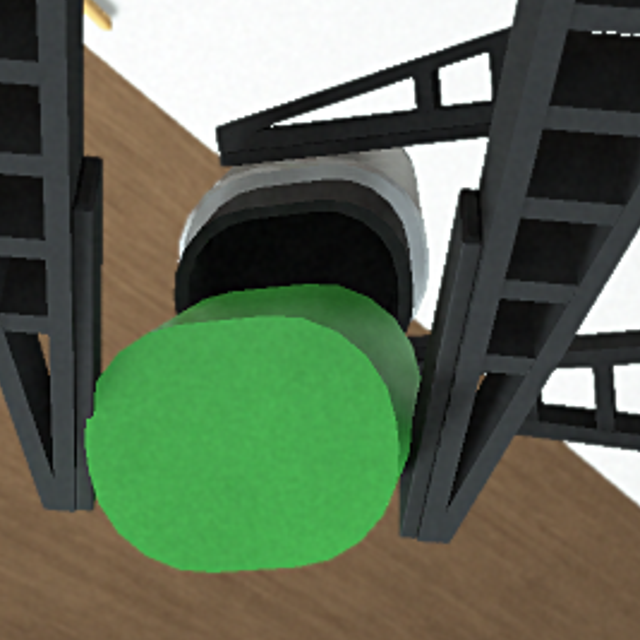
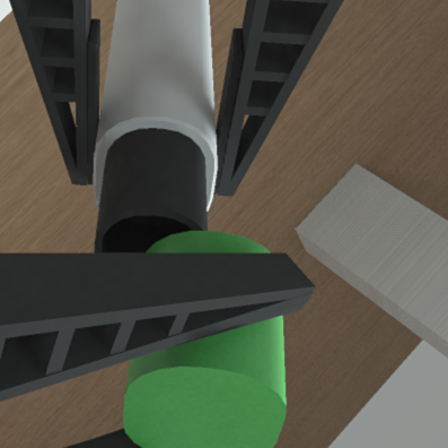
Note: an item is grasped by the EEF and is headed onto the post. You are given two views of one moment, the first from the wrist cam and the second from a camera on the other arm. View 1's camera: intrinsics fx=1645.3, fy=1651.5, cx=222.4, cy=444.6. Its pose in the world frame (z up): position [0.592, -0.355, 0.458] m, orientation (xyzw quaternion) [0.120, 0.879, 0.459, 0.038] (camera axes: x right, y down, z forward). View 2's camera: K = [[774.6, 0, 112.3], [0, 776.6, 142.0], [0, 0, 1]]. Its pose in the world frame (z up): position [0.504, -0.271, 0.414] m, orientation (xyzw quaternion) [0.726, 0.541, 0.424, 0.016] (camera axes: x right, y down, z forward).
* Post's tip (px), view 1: (293, 296)
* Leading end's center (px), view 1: (283, 397)
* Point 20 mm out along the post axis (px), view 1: (282, 328)
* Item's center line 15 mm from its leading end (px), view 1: (260, 423)
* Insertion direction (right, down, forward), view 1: [0.09, -0.25, 0.96]
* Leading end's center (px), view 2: (208, 285)
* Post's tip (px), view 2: (149, 262)
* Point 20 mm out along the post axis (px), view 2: (145, 350)
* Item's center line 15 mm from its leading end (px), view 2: (204, 356)
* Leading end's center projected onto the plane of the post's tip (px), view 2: (207, 275)
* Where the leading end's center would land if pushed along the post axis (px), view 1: (284, 392)
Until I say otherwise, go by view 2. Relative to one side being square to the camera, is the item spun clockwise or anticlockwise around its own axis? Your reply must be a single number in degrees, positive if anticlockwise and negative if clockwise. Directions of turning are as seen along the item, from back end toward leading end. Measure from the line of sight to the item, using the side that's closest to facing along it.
-5
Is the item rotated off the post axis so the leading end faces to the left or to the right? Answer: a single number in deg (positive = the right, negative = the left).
3
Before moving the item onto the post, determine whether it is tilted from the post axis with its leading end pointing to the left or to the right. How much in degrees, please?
3 degrees right
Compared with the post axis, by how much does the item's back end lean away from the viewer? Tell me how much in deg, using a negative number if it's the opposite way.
6
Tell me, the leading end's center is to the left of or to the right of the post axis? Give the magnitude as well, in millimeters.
10.9 mm right
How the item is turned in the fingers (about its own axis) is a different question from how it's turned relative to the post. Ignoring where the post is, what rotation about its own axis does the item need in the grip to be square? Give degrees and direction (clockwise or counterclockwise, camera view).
12° clockwise
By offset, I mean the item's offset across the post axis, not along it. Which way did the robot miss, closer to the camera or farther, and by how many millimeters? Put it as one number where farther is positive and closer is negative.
+3.2 mm
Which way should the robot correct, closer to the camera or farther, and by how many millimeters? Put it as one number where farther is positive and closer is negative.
-3.2 mm
